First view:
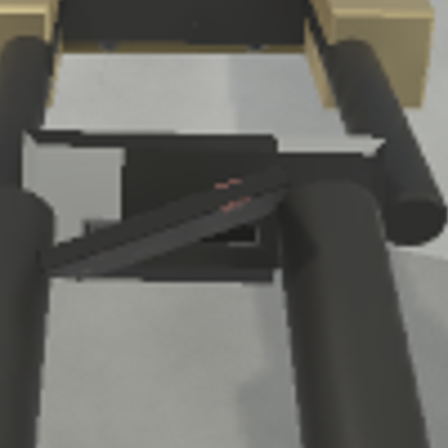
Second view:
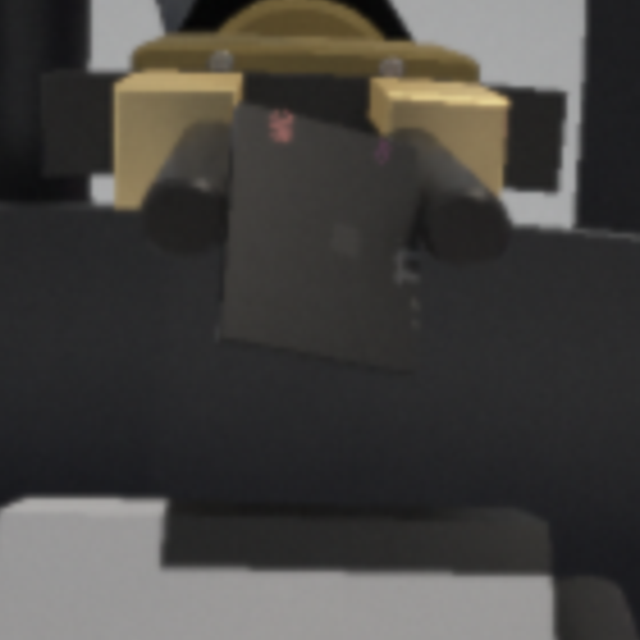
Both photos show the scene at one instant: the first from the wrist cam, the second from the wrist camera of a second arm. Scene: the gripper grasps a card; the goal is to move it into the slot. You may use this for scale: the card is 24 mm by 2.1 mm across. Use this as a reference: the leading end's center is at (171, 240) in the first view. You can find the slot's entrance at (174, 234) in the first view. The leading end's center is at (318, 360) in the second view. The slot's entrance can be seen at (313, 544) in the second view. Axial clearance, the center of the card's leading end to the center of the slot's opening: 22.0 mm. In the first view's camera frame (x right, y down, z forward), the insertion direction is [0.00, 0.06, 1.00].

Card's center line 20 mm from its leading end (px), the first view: (167, 227)
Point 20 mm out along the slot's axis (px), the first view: (174, 240)
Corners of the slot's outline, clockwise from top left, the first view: (86, 221), (263, 225), (262, 246), (86, 242)
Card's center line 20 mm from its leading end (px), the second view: (324, 208)
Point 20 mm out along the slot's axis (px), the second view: (316, 376)
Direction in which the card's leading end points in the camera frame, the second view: [-0.05, 0.97, -0.23]
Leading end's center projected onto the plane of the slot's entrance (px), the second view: (315, 544)
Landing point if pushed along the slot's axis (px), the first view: (172, 233)
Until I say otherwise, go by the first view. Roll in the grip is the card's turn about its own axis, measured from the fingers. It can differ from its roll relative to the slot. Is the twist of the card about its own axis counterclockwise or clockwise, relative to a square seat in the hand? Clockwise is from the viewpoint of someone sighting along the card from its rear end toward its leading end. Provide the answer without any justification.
Counterclockwise
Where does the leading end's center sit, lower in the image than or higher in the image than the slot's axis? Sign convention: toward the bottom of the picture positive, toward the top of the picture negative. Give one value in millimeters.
-0.1
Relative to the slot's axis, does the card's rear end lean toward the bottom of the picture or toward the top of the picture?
Up
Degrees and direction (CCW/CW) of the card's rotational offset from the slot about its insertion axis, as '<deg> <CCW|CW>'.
21 CCW
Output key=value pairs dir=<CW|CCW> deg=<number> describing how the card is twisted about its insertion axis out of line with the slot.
dir=CCW deg=21
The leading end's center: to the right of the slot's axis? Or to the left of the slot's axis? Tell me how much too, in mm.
0.3 mm left
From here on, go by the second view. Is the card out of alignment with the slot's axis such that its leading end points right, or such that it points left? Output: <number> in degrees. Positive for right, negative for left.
-1
